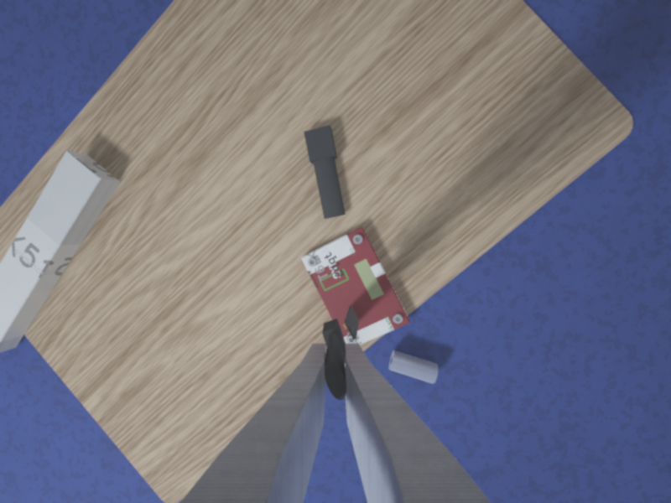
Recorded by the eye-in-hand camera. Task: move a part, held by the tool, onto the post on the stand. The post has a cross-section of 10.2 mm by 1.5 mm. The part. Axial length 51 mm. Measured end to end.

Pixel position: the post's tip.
(350, 330)

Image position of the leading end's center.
(335, 335)

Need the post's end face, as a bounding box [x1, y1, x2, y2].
[344, 320, 356, 340]

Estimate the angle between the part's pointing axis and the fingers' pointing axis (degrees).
0

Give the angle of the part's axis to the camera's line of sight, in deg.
16

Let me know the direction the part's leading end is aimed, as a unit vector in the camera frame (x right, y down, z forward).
[0.00, 0.00, 1.00]

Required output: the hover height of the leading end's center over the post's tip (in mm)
2.8

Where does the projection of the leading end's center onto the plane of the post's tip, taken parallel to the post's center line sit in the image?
(336, 333)

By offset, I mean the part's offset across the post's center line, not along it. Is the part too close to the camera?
No.

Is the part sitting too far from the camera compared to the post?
Yes

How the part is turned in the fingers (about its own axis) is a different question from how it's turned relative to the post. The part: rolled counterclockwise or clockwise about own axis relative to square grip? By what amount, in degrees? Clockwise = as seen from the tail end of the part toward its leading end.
19 degrees counterclockwise

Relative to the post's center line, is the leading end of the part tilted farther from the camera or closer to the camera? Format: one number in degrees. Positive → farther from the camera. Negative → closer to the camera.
+6

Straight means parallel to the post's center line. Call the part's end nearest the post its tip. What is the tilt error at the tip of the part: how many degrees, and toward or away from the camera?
6° away from the camera

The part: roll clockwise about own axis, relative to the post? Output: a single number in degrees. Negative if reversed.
+8

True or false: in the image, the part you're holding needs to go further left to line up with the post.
False

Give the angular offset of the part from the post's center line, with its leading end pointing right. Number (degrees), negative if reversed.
-6

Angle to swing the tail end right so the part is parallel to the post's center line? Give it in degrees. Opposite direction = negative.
-6
